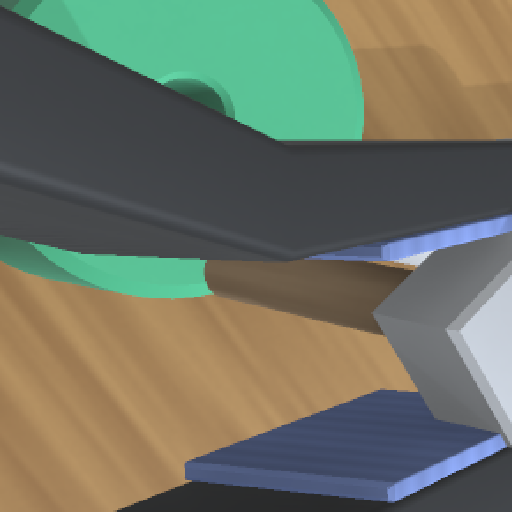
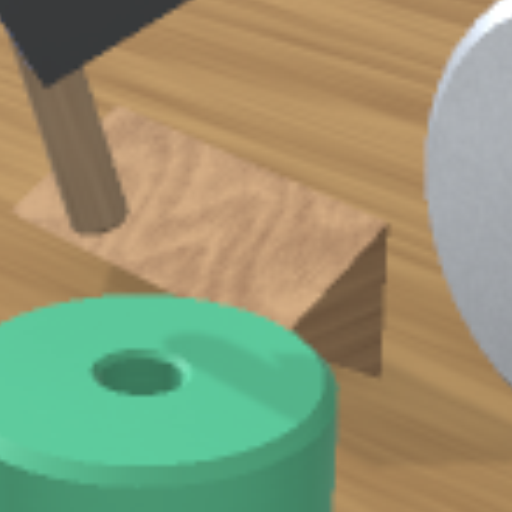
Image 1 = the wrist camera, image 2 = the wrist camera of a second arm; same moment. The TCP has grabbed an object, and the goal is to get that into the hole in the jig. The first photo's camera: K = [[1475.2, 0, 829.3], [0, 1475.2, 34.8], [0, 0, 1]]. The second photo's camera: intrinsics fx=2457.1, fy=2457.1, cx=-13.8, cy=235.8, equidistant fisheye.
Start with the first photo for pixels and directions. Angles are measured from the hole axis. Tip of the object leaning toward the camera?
Yes

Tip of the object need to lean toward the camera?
No

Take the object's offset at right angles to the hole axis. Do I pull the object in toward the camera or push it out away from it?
Pull it in toward the camera, 1.6 mm.

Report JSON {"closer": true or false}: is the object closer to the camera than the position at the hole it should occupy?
{"closer": false}

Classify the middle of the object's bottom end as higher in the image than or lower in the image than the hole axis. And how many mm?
12.0 mm lower

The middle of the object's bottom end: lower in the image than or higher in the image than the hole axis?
Lower

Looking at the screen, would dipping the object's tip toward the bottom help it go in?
Yes

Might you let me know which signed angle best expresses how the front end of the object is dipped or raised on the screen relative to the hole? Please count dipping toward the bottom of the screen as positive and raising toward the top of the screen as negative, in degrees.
-6°
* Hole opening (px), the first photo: [186, 118]
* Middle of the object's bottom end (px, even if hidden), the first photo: [228, 266]
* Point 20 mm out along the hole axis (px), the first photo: [269, 107]
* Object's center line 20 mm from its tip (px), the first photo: [392, 302]
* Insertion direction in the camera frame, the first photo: [-0.64, 0.08, 0.77]
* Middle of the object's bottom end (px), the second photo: [102, 225]
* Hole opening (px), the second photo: [141, 371]
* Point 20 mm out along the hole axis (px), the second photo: [142, 131]
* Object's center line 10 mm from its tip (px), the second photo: [65, 112]
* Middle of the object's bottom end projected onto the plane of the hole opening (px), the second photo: [102, 305]
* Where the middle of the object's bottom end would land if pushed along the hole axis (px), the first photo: [200, 263]
